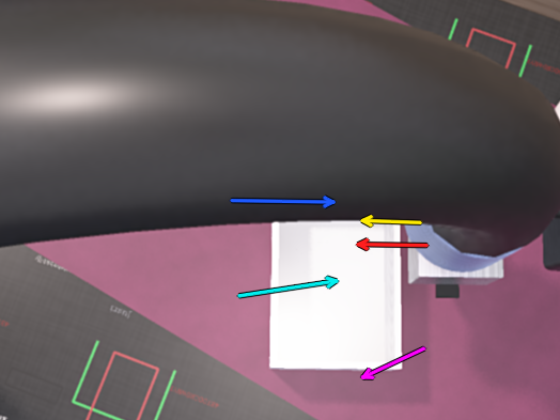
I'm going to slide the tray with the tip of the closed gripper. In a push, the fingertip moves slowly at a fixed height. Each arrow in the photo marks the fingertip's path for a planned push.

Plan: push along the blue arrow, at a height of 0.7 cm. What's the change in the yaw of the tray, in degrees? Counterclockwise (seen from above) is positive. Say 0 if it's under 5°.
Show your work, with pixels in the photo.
The push goes from (231, 200) to (333, 202).
In the photo, it goes mostly right.
The center of mass is at (332, 279).
The push's line passes above the center of mass.
Pushing right, above the center of mass, turns it clockwise.
Answer: -32
